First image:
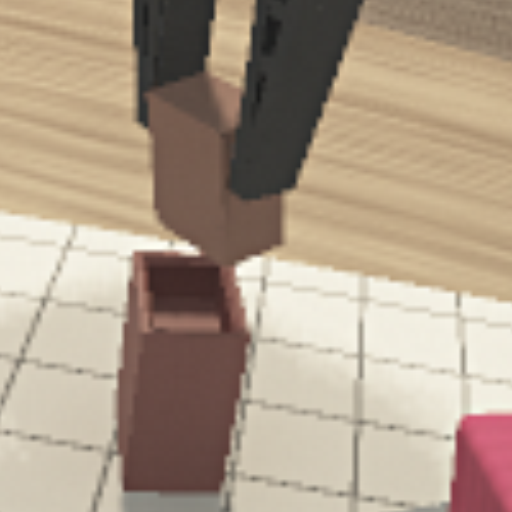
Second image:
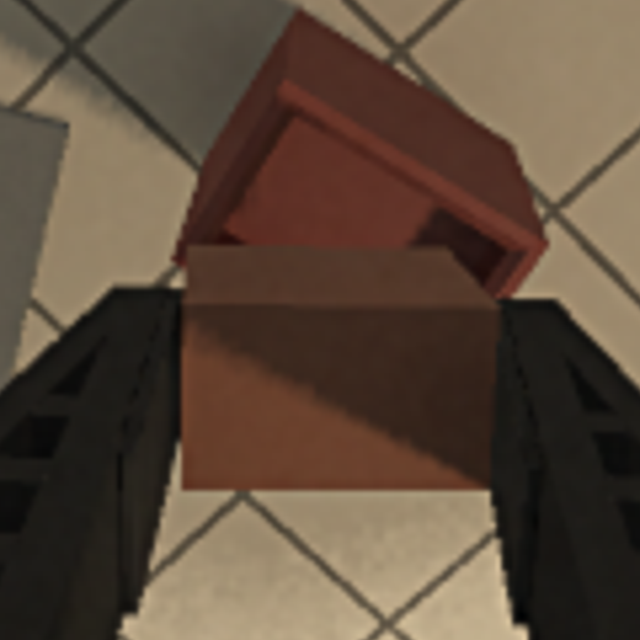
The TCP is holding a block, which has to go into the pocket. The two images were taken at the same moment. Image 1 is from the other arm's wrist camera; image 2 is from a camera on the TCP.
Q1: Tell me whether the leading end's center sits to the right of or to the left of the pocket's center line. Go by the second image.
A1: left
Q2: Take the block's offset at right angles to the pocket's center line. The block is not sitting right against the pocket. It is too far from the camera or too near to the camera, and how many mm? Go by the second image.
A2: Too far from the camera, by 2 mm.
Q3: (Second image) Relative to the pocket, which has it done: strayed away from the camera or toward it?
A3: away
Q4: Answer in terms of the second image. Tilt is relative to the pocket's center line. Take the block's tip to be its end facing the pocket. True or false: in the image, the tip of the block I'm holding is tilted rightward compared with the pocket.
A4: False
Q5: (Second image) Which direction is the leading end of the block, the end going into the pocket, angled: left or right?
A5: left
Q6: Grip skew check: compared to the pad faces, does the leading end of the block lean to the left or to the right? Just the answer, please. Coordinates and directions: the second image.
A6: left
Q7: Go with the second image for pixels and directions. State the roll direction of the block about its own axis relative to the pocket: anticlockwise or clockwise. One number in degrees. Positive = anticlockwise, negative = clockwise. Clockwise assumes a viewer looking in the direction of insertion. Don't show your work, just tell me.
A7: +30
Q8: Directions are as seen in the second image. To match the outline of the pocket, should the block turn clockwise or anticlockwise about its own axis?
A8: clockwise
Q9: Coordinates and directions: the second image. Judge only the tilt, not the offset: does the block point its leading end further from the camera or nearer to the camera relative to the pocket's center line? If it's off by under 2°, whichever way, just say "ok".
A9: further
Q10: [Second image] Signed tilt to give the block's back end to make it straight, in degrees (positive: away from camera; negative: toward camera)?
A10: +9°
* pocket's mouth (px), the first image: (189, 291)
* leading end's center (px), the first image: (218, 232)
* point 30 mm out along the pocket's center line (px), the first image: (207, 167)
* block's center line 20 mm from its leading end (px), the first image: (215, 146)
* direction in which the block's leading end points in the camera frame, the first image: [0.06, 0.80, 0.60]
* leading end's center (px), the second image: (316, 324)
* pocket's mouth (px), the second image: (360, 253)
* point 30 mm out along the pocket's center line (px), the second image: (361, 356)
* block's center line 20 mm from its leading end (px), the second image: (330, 370)
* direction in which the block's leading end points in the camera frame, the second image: [-0.09, -0.22, 0.97]
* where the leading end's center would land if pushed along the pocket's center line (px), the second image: (319, 270)
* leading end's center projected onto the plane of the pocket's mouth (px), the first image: (208, 298)
